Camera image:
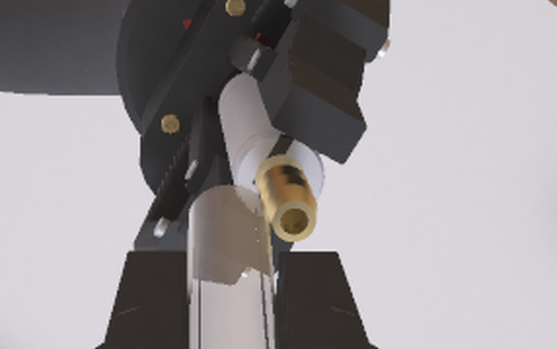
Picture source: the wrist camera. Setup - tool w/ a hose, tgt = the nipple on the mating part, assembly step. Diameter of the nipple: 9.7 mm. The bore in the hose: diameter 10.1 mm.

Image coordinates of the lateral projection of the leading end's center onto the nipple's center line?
(295, 225)
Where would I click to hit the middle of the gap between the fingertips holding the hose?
(231, 294)
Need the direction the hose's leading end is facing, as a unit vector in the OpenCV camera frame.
[-0.02, -0.63, 0.78]
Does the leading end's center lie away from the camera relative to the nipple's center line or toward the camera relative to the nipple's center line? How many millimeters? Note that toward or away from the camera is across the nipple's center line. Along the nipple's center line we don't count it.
Toward, 4 mm
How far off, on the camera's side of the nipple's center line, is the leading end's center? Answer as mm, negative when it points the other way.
4
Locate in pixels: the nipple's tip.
(294, 221)
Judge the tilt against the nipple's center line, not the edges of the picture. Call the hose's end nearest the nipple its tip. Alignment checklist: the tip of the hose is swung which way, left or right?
right
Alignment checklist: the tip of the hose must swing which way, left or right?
left
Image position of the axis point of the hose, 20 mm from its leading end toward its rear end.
(231, 291)
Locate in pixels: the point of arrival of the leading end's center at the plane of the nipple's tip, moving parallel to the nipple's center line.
(227, 213)
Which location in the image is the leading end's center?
(228, 217)
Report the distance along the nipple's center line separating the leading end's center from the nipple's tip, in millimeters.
2 mm
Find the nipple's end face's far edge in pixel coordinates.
(299, 241)
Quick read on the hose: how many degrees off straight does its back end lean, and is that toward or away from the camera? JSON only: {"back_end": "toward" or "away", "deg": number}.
{"back_end": "away", "deg": 13}
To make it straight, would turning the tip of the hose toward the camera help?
No
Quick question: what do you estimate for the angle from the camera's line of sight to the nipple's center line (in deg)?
22°
